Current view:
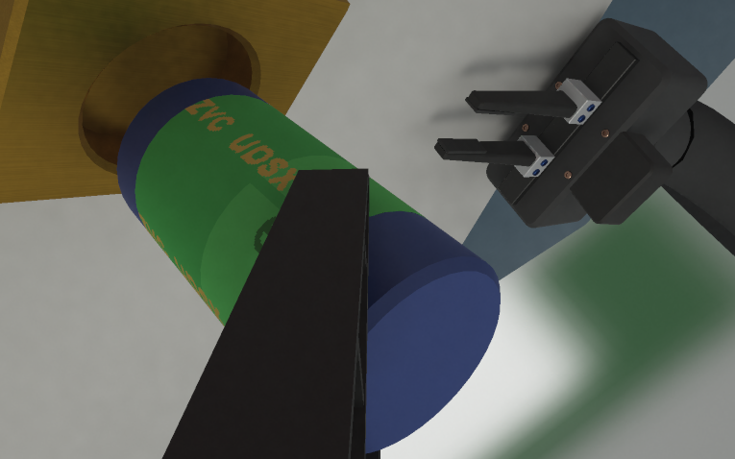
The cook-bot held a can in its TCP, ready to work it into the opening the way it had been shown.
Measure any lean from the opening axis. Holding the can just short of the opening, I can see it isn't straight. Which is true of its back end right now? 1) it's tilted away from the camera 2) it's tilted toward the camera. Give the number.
2
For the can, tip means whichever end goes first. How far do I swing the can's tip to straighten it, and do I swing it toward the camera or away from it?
21°, toward the camera
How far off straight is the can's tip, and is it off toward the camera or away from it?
21°, away from the camera
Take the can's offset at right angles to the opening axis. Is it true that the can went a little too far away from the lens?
Yes
